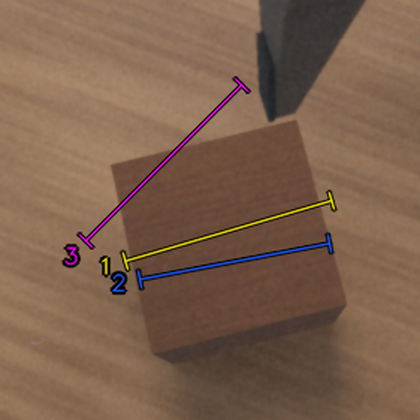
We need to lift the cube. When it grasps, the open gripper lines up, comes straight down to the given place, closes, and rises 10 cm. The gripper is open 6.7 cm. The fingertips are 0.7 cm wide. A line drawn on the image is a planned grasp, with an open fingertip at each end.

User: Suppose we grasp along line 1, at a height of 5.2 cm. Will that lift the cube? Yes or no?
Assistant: Yes
